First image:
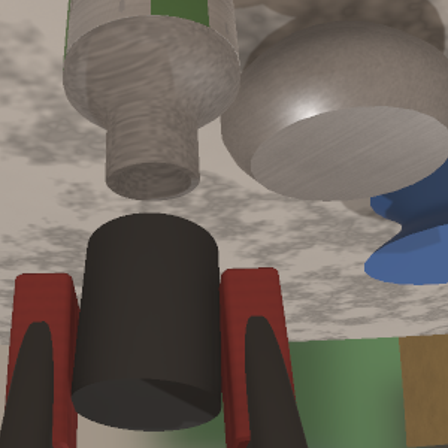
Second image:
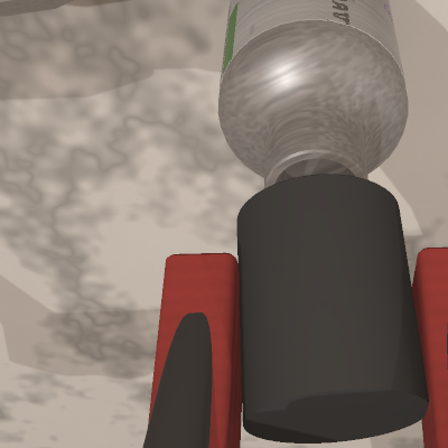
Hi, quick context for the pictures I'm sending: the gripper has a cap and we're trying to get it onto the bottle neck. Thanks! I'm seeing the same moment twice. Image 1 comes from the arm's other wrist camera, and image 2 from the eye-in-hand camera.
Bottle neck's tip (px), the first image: [152, 182]
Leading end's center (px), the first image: [152, 252]
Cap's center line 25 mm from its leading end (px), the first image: [146, 382]
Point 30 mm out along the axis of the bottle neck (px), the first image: [154, 351]
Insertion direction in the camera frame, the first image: [-0.01, -0.95, 0.32]
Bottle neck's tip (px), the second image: [316, 192]
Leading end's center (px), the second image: [318, 218]
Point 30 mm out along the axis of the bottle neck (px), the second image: [322, 343]
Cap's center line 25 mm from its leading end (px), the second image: [334, 385]
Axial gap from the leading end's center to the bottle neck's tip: 11.4 mm
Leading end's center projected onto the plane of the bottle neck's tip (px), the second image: [316, 168]
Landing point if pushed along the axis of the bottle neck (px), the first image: [152, 194]
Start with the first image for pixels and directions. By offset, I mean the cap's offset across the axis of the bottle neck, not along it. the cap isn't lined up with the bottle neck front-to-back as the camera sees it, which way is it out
back, away from the camera
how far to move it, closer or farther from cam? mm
closer, 5.0 mm
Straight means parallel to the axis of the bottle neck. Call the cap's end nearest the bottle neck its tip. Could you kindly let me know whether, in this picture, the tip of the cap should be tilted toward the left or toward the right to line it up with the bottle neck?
The tip should be tilted toward the left.
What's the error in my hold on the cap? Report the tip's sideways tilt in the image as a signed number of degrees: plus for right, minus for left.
3°
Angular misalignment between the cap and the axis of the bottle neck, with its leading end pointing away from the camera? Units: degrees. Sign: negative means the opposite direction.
16
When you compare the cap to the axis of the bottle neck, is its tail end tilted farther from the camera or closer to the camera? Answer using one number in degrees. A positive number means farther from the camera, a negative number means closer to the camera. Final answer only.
-16
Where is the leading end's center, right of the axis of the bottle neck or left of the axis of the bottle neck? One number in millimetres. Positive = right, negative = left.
-0.1
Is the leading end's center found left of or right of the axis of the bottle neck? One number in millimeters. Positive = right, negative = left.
-0.1
